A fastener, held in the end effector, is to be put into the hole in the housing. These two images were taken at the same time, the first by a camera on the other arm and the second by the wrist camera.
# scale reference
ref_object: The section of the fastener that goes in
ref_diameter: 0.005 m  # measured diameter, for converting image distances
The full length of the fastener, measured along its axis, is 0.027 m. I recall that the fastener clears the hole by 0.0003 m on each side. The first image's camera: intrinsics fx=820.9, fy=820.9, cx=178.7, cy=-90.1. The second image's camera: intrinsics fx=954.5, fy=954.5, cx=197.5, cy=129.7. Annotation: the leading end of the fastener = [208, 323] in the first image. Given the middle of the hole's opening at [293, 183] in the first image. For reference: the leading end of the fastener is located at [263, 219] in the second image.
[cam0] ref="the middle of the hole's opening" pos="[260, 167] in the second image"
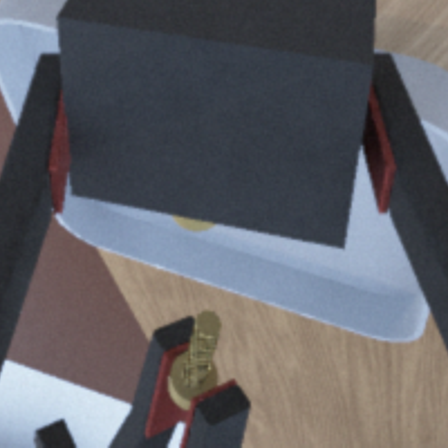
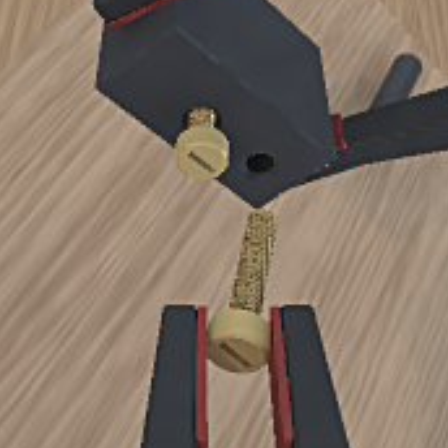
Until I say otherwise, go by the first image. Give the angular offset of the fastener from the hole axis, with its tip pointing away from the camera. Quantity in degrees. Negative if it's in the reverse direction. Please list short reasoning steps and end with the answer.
Tip at [208, 323]
20 mm back along its center line: [195, 370]
If it were straight, that would be at [205, 388]
The difference has a component of 15.5 px further from the camera
At about 5.07 px/mm, that's 15.5 / 5.07 = 3.1 mm
Its tail end leans asin(3.1 / 20) = 9° that way, so its tip points nearer to the camera
=> -9

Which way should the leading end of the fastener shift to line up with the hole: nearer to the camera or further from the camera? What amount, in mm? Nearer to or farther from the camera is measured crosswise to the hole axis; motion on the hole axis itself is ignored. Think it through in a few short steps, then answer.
The first image: tip at [208, 323], hole at [293, 183]
The second image: tip at [263, 219], hole at [260, 167]
Let g be the gap along the axis, d the offset away from the first image's camera, and s the offset to the right in the first image
s ≈ -13.0 mm
In the first image it looks 26.1 mm out along the axis: 0.68 g - 0.73 d - 0.05 s = 26.1
In the second image it looks 8.5 mm out along the axis: 0.69 g + 0.4 d + 0.61 s = 8.5
Solving: g = 28.6 mm, d = -8.2 mm
=> Further, 8.2 mm

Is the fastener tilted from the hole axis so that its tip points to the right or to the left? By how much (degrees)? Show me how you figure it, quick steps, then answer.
Tip at [208, 323]
20 mm back along its center line: [195, 370]
If it were straight, that would be at [205, 388]
The difference has a component of 11.8 px to the left
At about 5.17 px/mm, that's 11.8 / 5.17 = 2.3 mm
Its tail end leans asin(2.3 / 20) = 7° that way, so its tip points to the right
=> Right, 7°
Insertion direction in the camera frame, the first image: [0.01, -0.87, -0.49]
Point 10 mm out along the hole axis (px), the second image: [262, 203]
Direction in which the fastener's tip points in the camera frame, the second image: [0.19, -0.65, 0.73]
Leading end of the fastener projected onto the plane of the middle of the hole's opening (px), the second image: [255, 107]
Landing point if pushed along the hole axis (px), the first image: [212, 214]
